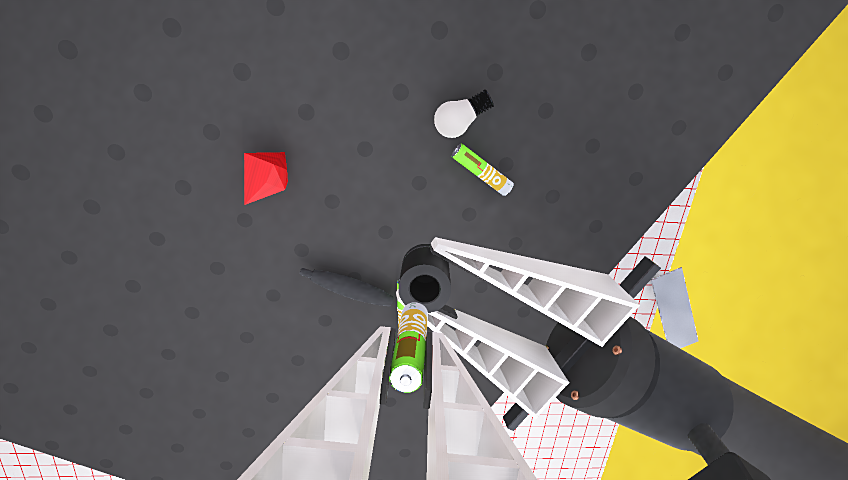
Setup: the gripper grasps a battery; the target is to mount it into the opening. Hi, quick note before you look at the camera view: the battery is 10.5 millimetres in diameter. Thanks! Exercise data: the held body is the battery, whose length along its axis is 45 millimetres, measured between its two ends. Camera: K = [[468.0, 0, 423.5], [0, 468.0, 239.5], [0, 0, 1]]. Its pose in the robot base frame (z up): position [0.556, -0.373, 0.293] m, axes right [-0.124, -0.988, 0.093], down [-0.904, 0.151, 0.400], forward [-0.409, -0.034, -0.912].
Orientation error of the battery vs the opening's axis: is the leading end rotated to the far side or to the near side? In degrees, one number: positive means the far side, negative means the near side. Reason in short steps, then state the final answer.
Leading end at (415, 314)
30 mm back along its center line: (409, 354)
If it were straight, that would be at (411, 354)
The difference has a component of 0.1 px to the near side
At about 2.61 px/mm, that's 0.1 / 2.61 = 0.0 mm
Its back end leans asin(0.0 / 30) = 0° that way
Answer: 0
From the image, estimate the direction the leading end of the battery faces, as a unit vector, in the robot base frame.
[-0.12, -0.12, -0.98]
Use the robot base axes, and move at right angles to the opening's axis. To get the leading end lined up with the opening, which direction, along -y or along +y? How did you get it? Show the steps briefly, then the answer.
Move right ≈ 3.5 mm, along [-0.18, -0.98, 0.11]
Move to the far side ≈ -1.1 mm, along [-0.98, 0.19, 0.10]
y: 3.5 × -0.98 + -1.1 × 0.19 = -3.6 mm
Answer: -y
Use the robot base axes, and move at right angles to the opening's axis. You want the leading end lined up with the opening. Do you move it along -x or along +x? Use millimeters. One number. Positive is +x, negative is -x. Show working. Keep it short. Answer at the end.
Move right ≈ 3.5 mm, along [-0.18, -0.98, 0.11]
Move to the far side ≈ -1.1 mm, along [-0.98, 0.19, 0.10]
x: 3.5 × -0.18 + -1.1 × -0.98 = 0.4 mm
Answer: 0.4
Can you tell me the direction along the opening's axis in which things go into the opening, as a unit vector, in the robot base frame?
[-0.12, -0.10, -0.99]
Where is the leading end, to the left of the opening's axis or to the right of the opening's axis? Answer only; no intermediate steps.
left
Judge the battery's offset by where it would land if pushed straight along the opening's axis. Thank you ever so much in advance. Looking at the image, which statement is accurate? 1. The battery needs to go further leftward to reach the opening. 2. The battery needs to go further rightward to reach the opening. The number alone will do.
2
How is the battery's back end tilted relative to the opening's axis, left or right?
left
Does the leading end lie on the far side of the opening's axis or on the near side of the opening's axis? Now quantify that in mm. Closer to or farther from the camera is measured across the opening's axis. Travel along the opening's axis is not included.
1.1 mm to the far side
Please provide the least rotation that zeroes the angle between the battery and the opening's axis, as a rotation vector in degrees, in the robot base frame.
[2, 0, 0]
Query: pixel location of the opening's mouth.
(424, 289)
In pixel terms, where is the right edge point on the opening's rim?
(439, 290)
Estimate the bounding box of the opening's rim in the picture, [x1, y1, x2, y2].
[409, 275, 439, 303]
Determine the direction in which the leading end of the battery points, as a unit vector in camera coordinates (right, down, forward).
[0.05, -0.30, 0.95]
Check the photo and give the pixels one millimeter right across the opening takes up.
2.3
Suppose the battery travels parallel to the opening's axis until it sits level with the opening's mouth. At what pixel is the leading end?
(416, 291)
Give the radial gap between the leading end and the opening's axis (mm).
3.6
